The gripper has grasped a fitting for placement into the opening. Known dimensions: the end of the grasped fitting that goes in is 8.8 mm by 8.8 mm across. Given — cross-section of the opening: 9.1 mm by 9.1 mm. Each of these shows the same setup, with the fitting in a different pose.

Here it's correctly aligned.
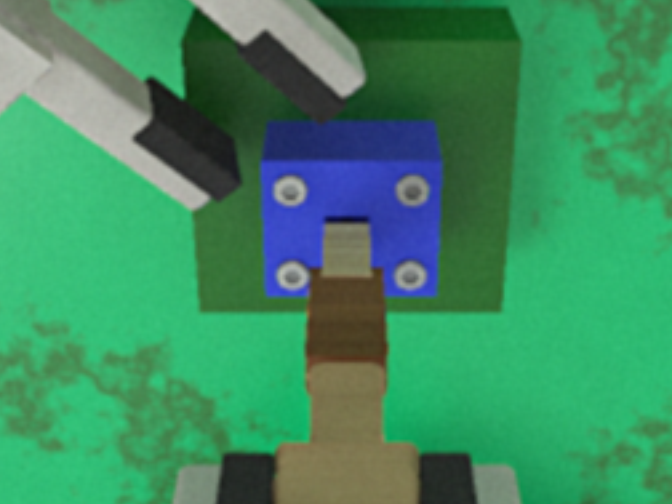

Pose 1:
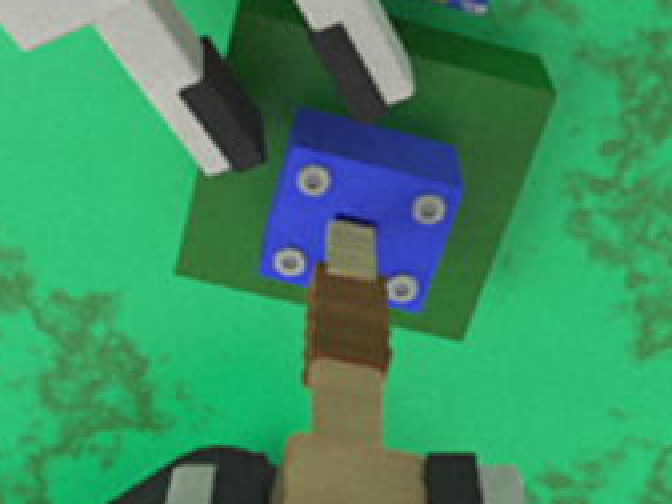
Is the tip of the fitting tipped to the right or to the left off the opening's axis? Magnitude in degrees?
0 degrees

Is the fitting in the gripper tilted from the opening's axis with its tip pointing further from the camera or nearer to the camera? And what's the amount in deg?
0 degrees

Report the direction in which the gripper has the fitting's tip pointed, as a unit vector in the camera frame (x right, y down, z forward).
[0.00, -0.47, 0.89]

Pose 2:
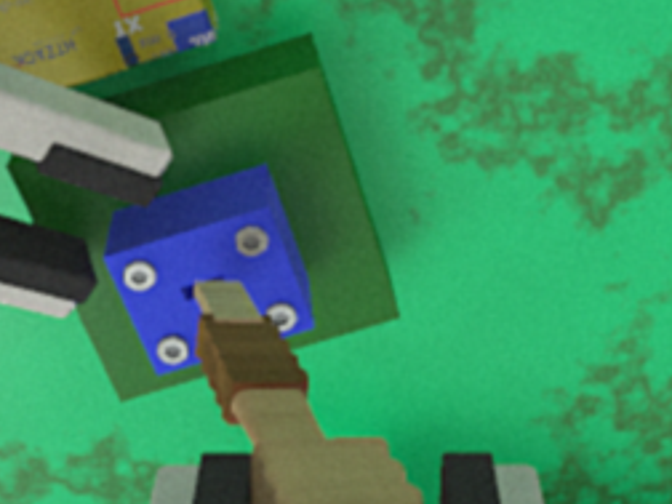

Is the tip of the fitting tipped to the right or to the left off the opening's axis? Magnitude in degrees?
left, 11 degrees

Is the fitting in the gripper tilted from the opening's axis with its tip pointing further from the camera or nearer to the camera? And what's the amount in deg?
further, 9 degrees

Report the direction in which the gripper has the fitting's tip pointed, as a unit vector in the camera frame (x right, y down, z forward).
[-0.29, -0.31, 0.90]

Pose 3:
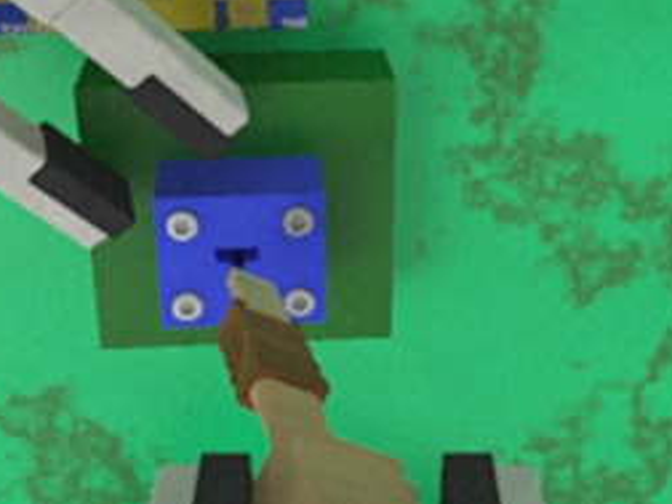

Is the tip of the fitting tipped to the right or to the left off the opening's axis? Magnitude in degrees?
left, 9 degrees

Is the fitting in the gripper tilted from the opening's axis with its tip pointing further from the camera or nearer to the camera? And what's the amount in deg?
further, 6 degrees

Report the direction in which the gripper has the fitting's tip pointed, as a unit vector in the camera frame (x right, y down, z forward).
[-0.23, -0.33, 0.91]

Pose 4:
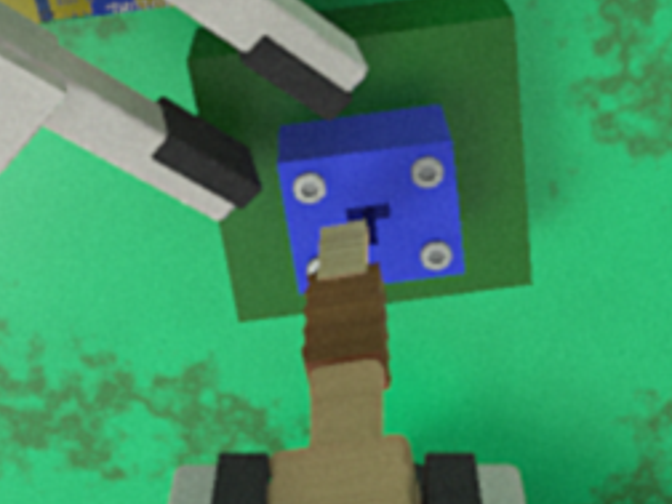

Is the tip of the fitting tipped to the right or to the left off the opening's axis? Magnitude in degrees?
right, 2 degrees

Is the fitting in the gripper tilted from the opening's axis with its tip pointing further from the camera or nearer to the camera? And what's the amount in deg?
nearer, 1 degree

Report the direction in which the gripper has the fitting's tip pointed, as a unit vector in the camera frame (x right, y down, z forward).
[0.00, -0.47, 0.89]

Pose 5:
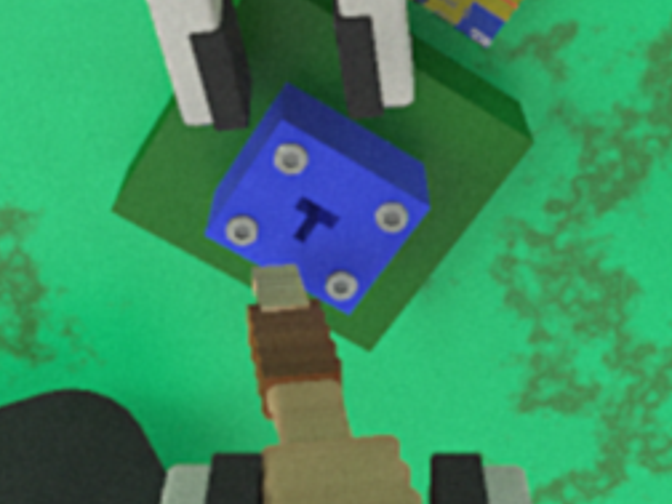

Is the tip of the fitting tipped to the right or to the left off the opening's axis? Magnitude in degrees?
left, 9 degrees

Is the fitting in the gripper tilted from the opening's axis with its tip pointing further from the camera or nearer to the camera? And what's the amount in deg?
further, 8 degrees

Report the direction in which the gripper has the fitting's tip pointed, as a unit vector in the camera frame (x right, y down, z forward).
[-0.17, -0.35, 0.92]
